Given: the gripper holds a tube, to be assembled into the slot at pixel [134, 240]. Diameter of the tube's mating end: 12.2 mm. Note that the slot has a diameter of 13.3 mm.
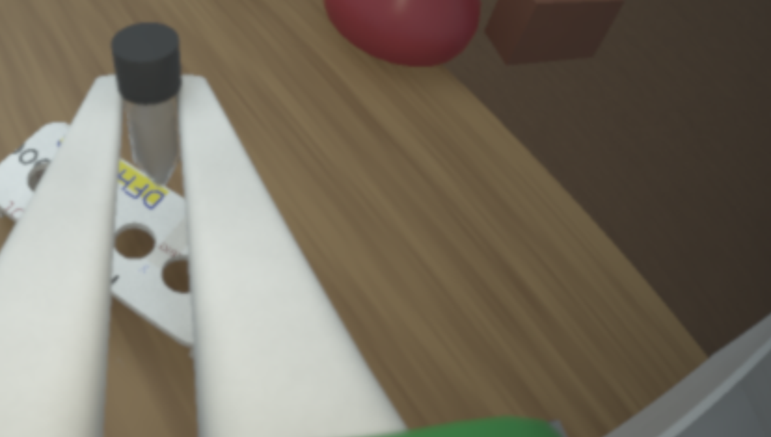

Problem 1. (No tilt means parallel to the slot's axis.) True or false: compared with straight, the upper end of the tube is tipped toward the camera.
False
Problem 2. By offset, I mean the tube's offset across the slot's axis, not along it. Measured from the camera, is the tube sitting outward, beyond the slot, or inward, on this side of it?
Inward
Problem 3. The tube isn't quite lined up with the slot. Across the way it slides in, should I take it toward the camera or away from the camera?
away
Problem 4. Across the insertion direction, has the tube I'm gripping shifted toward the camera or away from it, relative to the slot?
It has shifted toward the camera.
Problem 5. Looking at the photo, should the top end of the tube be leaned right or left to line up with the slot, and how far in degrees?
Right, 6°
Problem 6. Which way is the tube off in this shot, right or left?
It's off to the right.
